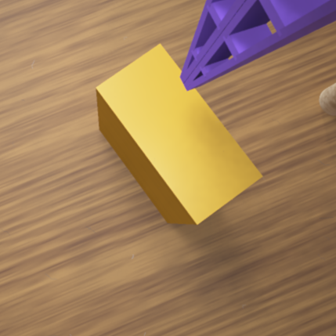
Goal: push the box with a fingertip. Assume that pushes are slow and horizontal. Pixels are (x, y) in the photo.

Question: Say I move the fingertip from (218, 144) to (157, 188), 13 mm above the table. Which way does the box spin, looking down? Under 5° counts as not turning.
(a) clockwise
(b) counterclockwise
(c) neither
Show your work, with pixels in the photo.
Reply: In the photo, it goes mostly left.
The center of mass is at (164, 148). Projected to the push's height, it's at (157, 156).
The push's line passes below the center of mass.
Pushing left, below the center of mass, turns it clockwise.
Answer: a
